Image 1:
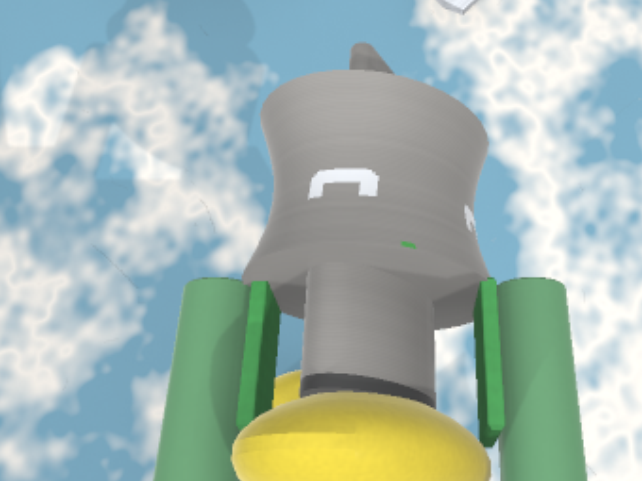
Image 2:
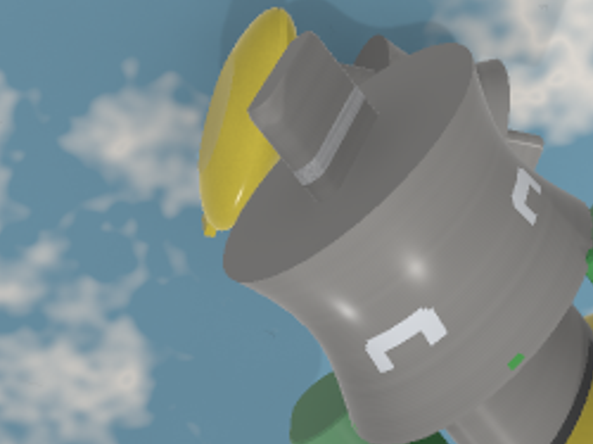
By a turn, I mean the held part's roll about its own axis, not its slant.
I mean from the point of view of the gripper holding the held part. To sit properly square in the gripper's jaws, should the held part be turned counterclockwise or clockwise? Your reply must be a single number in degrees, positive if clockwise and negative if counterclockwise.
21.2

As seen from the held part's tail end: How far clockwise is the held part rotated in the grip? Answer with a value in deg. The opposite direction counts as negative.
-21.2

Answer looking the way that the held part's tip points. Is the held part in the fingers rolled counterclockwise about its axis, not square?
yes
